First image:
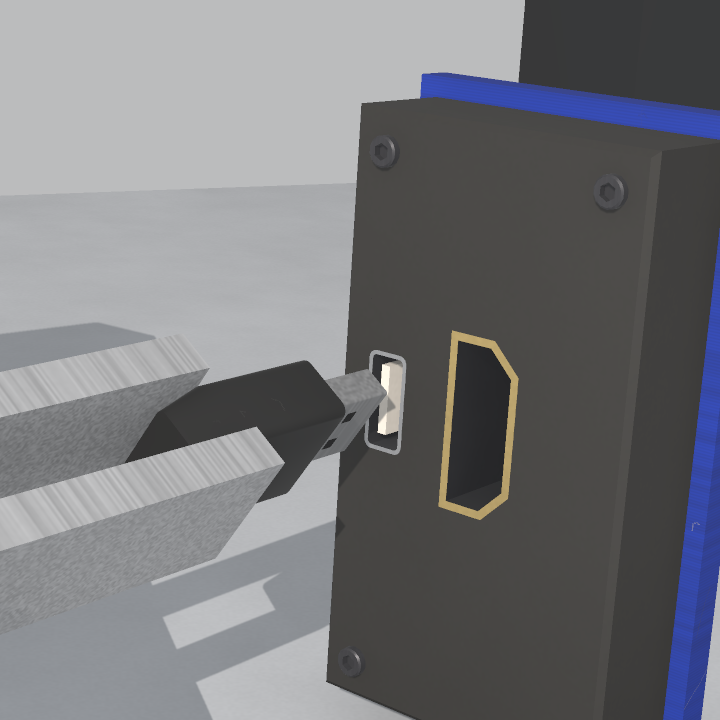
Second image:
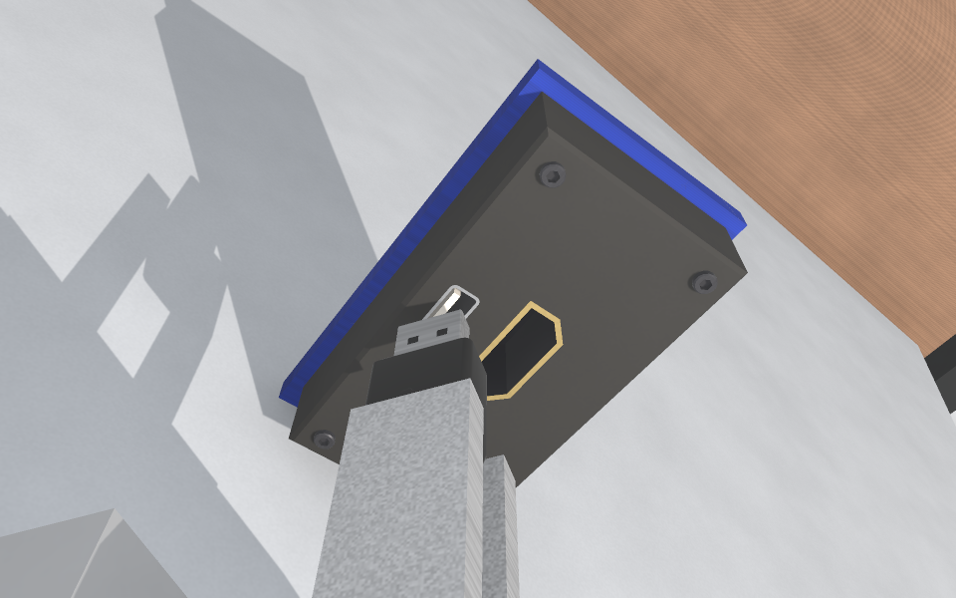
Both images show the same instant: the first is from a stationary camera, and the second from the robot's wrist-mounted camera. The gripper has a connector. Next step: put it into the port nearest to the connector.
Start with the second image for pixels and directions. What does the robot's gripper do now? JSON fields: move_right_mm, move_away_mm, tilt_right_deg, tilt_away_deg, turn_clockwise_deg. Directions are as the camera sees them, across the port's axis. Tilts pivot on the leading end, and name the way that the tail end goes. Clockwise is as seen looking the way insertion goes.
{"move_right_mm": 2.0, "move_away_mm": 0.3, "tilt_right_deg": 0, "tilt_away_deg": 0, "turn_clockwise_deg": -35}
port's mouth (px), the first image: [385, 402]
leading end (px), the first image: [356, 410]
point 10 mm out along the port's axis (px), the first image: [337, 416]
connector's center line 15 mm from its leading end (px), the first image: [281, 431]
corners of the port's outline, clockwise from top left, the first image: [373, 353], [403, 361], [397, 451], [367, 442]
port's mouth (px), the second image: [445, 317]
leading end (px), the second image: [433, 327]
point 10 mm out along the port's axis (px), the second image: [443, 350]
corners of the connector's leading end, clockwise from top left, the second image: [397, 326], [461, 308], [470, 328], [407, 345]
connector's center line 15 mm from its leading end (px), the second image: [428, 380]
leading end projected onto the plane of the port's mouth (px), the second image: [435, 315]
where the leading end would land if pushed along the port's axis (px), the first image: [374, 404]
